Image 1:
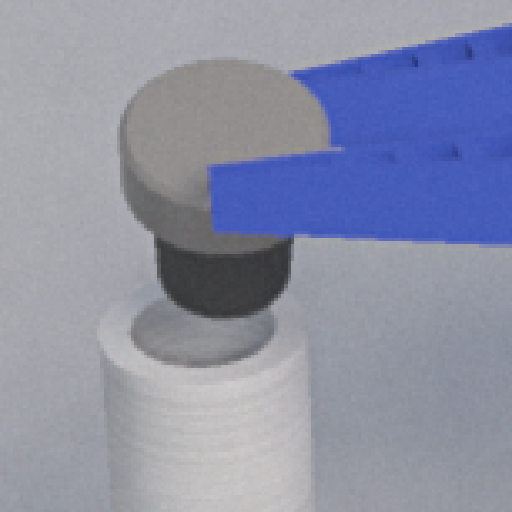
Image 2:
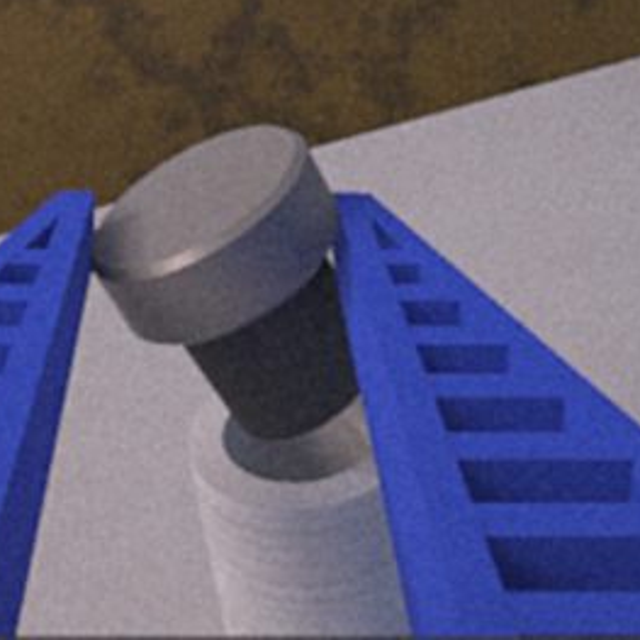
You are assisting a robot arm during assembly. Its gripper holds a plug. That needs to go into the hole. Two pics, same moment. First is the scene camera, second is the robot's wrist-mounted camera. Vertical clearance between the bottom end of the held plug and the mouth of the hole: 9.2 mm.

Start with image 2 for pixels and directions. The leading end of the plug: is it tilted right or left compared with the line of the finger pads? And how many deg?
right, 28°

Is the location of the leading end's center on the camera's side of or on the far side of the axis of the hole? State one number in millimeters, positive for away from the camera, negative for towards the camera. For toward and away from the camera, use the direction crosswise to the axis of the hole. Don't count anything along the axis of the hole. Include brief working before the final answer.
Image 2: leading end at (303, 381), hole at (303, 425)
Image 1: leading end at (224, 268), hole at (203, 327)
Let g be the gap along the axis, d the offset away from image 2's camera, and s the offset to the right in image 2
s ≈ 1.0 mm
In image 2 it looks 5.2 mm out along the axis: 0.8 g + 0.59 d = 5.2
In image 1 it looks 3.6 mm across the axis (right is positive): -1.0 d - 0.05 s = 3.6
Solving: g = 9.2 mm, d = -3.6 mm
So: -3.6

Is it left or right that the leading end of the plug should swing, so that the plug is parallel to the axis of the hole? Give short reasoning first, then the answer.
Leading end at (303, 381)
20 mm back along its center line: (229, 256)
If it were straight, that would be at (280, 238)
The difference has a component of 52.7 px left
At about 8.29 px/mm, that's 52.7 / 8.29 = 6.4 mm
Its upper end leans asin(6.4 / 20) = 19° that way, so its leading end points right
So: left
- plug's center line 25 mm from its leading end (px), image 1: (224, 150)
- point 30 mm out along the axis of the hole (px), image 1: (192, 148)
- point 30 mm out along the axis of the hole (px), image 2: (268, 220)
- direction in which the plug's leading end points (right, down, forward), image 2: [0.47, 0.84, 0.28]
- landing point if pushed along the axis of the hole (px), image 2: (314, 442)
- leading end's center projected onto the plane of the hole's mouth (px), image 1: (227, 322)
